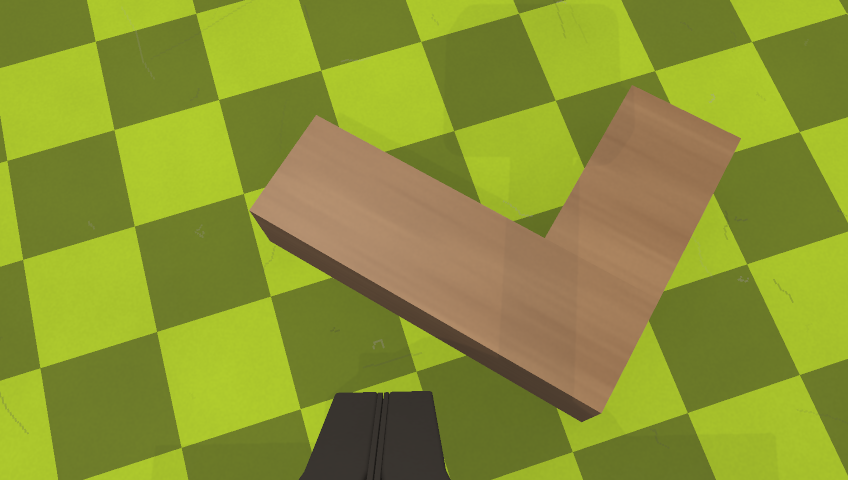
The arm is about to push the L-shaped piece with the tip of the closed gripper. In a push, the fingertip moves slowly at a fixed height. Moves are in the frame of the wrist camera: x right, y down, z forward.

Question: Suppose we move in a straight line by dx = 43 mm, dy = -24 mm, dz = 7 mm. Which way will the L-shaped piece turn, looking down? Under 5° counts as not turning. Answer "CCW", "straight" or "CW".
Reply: CCW
